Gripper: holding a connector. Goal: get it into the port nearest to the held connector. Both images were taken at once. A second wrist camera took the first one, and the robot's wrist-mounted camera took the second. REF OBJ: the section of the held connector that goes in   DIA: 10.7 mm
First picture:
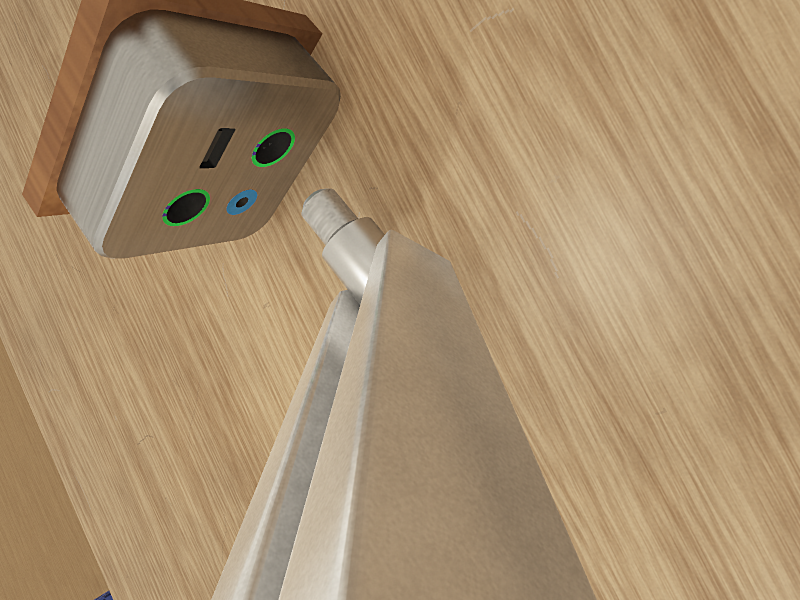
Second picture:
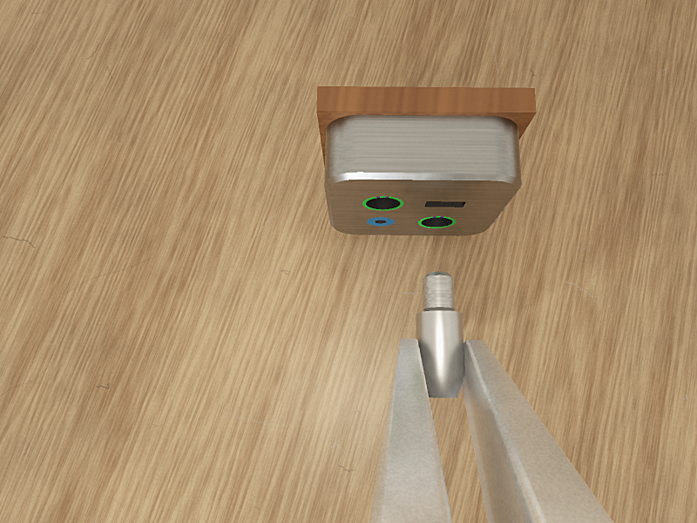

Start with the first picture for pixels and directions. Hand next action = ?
It's lined up and straight, so push it straight in.
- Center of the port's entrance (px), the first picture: x=273, y=148
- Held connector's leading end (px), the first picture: x=315, y=199
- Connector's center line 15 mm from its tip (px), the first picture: x=350, y=242
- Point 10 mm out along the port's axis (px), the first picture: x=295, y=174
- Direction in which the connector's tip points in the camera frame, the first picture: [-0.62, -0.75, 0.24]
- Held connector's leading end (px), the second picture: x=437, y=274
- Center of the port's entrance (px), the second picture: x=436, y=222
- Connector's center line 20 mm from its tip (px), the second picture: x=439, y=331
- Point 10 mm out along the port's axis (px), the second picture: x=437, y=249
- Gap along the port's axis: 18.8 mm
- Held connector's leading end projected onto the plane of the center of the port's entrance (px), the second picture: x=436, y=222
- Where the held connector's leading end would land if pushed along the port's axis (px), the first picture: x=273, y=148
